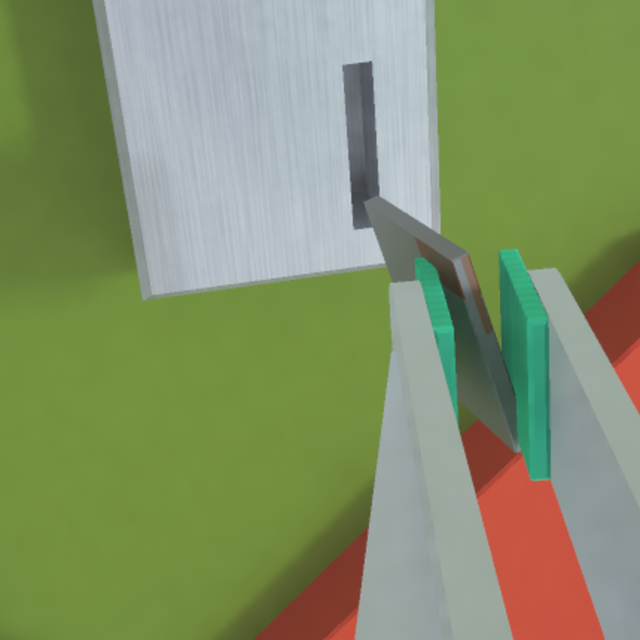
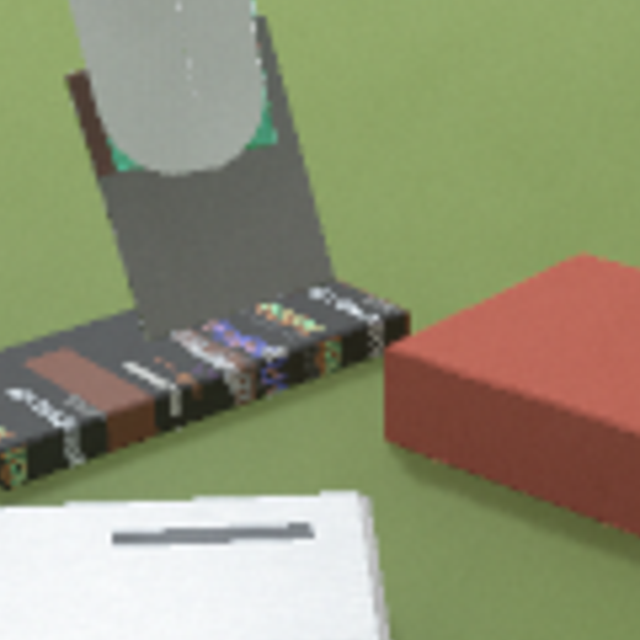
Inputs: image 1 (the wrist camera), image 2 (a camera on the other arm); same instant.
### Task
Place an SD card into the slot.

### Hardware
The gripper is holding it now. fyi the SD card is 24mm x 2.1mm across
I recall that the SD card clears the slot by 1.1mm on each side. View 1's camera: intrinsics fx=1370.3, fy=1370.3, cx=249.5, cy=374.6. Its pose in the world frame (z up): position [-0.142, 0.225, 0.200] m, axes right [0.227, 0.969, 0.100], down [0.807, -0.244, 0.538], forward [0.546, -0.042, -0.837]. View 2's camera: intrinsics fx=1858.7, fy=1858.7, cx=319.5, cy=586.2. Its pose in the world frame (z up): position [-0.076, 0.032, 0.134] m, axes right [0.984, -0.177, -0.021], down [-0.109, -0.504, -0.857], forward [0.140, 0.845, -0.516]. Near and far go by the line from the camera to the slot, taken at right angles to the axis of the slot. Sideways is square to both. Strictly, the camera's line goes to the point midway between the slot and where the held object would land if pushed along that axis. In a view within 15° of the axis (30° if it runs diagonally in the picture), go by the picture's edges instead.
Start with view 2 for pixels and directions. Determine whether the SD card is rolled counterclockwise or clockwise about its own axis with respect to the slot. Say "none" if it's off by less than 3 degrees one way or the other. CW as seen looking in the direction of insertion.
Counterclockwise
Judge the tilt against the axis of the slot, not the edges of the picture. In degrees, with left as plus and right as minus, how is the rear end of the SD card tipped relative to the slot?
+13°
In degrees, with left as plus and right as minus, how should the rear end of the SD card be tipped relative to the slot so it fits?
-13°
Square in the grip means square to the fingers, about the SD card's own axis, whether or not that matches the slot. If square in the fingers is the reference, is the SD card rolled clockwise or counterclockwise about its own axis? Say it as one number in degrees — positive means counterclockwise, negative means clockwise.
+15
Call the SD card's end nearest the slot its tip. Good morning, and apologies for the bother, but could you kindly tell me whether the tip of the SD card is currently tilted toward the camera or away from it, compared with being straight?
Toward
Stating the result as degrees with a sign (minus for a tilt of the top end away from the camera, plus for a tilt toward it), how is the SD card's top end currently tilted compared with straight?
-8°
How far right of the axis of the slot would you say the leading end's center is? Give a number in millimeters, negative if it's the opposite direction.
+5.0
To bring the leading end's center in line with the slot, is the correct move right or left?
Left
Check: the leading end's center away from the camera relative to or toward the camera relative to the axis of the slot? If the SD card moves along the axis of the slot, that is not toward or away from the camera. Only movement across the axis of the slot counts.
Toward
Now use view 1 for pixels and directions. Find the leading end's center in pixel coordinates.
(400, 282)
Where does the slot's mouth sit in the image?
(362, 148)
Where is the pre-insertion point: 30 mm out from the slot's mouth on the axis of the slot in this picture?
(402, 242)
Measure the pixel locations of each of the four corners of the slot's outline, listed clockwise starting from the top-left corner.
(342, 64), (372, 60), (381, 226), (353, 230)
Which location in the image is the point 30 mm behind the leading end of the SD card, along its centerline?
(486, 350)
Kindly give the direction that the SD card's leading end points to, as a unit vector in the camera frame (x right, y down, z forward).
[-0.21, -0.31, 0.93]
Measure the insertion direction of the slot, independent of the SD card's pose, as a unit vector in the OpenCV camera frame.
[-0.10, -0.54, 0.84]
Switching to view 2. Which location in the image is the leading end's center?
(241, 309)
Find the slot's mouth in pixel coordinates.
(212, 535)
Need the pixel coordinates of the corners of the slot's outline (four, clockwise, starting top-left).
(111, 531), (312, 522), (314, 539), (110, 547)
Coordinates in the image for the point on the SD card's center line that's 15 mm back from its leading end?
(206, 189)
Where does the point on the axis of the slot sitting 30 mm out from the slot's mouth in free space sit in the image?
(199, 319)
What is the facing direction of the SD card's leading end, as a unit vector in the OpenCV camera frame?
[0.26, 0.89, 0.39]
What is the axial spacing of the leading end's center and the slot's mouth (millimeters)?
31.4 mm
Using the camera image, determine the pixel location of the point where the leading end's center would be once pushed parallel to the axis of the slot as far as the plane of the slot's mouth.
(251, 536)
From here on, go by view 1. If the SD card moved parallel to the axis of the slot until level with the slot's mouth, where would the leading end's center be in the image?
(360, 180)
